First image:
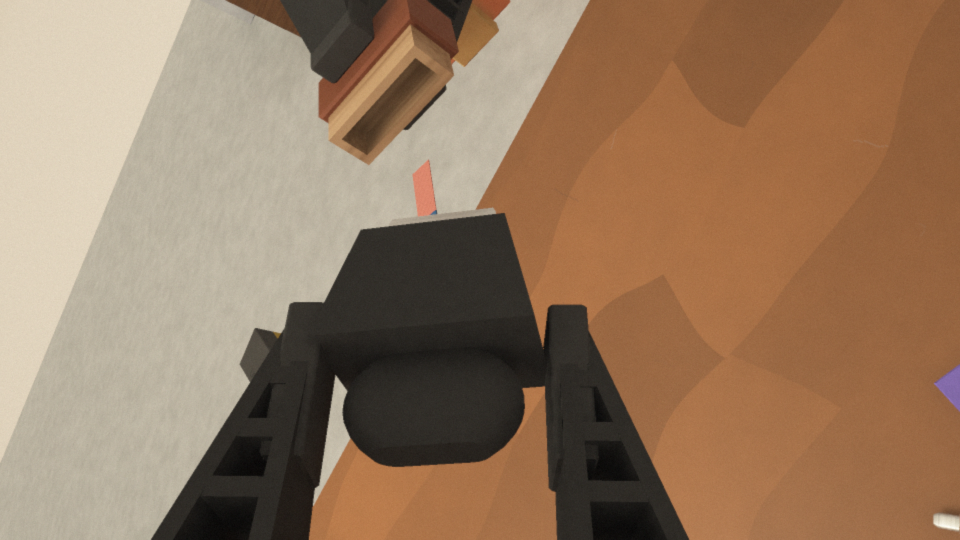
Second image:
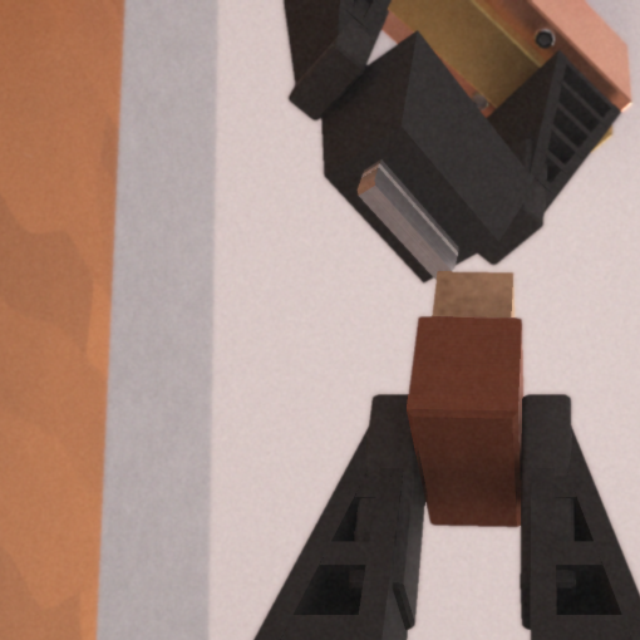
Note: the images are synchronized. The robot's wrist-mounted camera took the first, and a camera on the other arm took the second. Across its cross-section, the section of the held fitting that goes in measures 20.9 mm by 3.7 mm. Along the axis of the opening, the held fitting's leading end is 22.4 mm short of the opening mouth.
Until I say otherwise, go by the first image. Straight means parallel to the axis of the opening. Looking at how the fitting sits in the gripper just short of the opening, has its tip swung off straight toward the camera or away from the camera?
Its tip has swung 8° toward the camera.
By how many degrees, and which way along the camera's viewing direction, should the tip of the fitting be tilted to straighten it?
8° away from the camera
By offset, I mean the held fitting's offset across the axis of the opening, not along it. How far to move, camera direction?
11.9 mm toward the camera.
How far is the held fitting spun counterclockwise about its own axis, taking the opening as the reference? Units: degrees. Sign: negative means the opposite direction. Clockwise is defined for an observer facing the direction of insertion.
-35
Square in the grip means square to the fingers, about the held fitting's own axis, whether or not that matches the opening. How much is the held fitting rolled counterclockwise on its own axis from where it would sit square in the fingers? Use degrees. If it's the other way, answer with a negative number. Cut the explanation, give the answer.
+11
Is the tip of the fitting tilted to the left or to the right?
The tip is tilted to the right.
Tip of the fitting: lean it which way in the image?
Left
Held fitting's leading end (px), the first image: (444, 219)
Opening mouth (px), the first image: (390, 108)
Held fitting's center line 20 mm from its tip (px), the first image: (439, 305)
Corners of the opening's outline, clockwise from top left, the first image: (415, 57), (440, 76), (367, 155), (341, 139)
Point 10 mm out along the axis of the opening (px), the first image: (393, 137)
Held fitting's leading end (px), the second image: (406, 234)
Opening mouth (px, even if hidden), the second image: (480, 333)
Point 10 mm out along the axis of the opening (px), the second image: (484, 282)
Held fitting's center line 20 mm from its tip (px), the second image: (422, 172)
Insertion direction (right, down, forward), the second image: [-0.02, 0.80, -0.61]
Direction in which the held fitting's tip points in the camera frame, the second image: [-0.04, 0.64, -0.76]
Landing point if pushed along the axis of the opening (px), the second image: (390, 343)
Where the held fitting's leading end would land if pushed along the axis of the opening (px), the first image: (432, 151)
